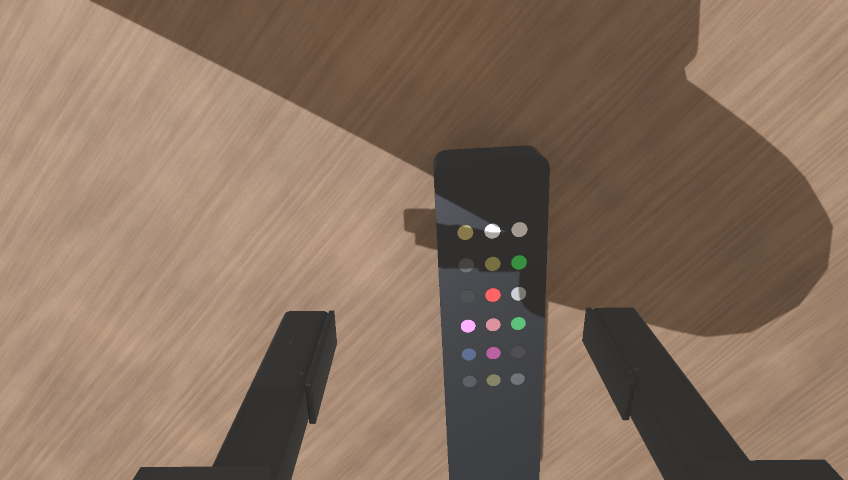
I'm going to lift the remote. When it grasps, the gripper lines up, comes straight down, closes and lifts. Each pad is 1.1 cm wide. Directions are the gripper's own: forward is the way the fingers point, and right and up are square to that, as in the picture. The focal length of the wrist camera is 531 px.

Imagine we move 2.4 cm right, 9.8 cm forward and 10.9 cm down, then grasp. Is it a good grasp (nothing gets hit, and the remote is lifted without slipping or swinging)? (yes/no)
yes
